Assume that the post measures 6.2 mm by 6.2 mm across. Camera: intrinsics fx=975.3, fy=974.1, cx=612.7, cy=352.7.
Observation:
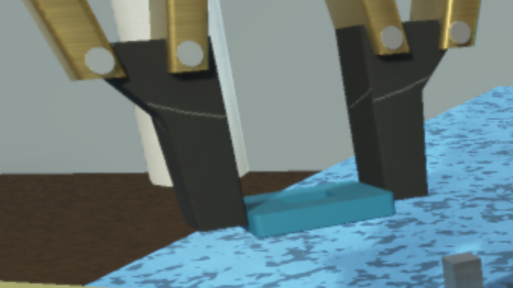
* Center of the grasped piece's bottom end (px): (311, 218)
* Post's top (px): (461, 257)
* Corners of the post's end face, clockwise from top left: (441, 256), (468, 251), (481, 258), (453, 263)
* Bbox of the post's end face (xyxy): [441, 251, 481, 263]
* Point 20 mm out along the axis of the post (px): (451, 160)
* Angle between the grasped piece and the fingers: 0.9°
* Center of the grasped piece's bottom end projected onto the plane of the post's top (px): (316, 249)

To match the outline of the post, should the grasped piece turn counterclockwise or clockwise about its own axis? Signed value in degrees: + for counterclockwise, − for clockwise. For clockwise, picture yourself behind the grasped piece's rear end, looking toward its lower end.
0.0

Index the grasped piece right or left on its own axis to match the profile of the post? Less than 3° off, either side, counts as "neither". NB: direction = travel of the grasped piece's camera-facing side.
neither

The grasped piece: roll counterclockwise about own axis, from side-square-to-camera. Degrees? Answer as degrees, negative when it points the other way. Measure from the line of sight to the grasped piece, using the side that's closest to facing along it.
13.7

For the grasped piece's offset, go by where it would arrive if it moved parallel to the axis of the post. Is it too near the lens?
No

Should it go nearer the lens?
Yes

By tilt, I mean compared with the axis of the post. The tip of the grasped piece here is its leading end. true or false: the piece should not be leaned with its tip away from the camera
false

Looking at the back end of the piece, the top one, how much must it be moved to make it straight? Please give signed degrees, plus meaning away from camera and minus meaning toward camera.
-3.3°

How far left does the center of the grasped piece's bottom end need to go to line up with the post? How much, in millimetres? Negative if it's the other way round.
-29.4
